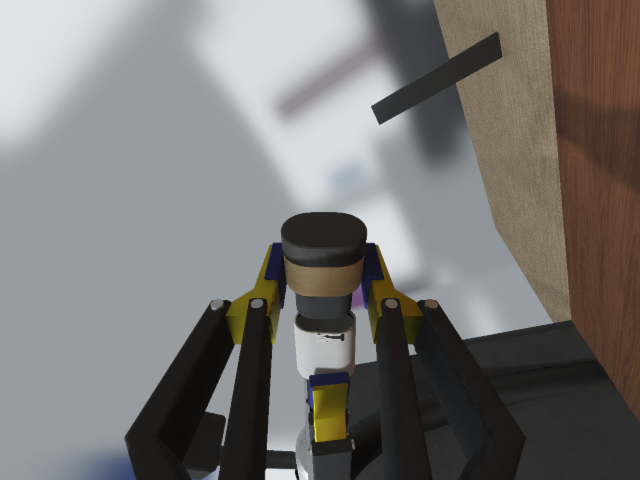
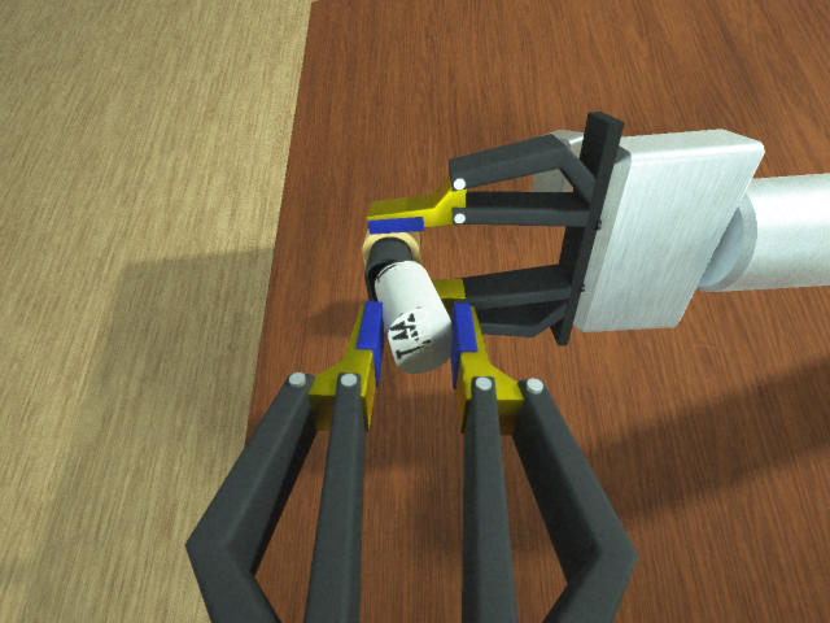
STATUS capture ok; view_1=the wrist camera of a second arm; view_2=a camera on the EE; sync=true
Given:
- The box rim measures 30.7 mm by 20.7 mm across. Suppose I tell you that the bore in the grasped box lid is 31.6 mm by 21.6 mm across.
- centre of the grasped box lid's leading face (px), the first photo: [325, 318]
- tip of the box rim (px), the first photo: [323, 303]
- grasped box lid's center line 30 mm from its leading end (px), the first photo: [325, 360]
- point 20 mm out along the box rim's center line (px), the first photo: [323, 325]
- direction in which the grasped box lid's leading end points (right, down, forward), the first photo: [-0.02, -0.93, -0.37]
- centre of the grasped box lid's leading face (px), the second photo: [404, 293]
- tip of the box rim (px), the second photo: [389, 288]
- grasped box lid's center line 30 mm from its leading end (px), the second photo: [420, 337]
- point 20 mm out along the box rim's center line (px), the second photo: [385, 315]
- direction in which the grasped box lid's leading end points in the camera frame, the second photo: [-0.24, -0.61, 0.76]
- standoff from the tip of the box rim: 4 mm
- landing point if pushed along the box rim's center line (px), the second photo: [404, 288]
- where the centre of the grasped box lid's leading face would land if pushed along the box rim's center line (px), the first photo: [325, 313]
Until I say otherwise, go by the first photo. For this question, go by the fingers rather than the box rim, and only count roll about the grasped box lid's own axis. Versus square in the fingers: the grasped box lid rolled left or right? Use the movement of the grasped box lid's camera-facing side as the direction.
left
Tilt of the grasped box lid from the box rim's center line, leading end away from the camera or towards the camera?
away
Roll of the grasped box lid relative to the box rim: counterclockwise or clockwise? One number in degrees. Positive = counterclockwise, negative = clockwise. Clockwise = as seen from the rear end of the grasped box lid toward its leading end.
4.5
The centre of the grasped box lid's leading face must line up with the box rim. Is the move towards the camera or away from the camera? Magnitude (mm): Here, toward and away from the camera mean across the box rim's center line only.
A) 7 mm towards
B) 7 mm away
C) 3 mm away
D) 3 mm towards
B
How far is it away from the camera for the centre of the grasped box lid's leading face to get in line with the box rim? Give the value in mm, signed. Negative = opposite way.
7
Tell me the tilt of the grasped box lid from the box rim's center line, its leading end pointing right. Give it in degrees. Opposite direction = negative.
-1.3
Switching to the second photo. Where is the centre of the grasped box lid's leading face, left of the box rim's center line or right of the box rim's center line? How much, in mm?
right, 7 mm
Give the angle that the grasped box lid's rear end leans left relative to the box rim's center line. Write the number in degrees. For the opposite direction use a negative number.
-14.7
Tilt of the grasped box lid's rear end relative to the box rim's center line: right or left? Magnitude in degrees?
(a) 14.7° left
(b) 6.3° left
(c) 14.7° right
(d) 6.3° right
c
